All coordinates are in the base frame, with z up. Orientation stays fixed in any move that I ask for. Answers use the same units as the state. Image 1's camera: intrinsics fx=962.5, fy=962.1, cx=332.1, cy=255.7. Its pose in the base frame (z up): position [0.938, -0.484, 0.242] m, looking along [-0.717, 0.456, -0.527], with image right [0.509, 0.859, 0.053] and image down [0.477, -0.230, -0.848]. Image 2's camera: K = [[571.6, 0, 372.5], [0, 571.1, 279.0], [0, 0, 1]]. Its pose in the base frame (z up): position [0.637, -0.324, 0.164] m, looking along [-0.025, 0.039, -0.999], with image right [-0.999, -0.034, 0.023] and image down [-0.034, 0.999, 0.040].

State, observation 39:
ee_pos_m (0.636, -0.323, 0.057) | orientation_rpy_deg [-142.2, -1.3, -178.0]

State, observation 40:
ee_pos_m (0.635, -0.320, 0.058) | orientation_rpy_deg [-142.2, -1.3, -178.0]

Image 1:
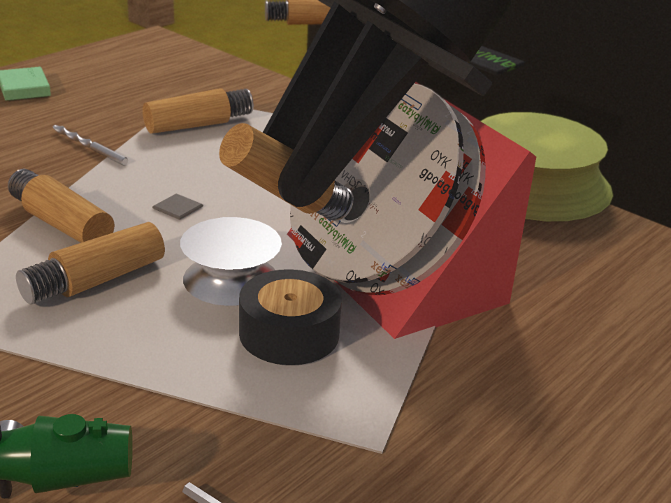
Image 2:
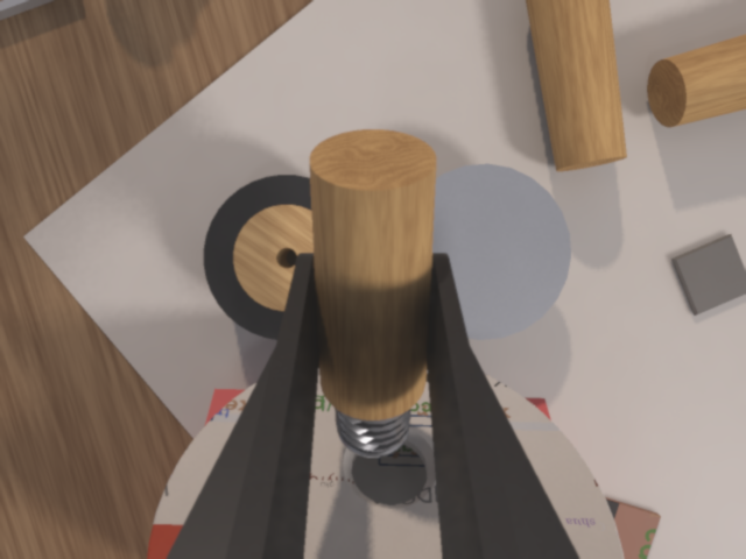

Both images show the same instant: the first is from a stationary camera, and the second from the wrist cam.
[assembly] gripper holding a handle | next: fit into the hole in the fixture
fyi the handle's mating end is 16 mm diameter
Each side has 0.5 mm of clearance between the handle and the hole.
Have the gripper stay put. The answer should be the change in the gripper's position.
(0.000, 0.000, 0.000)
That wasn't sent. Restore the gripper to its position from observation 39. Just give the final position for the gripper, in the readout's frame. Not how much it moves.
(0.636, -0.323, 0.057)
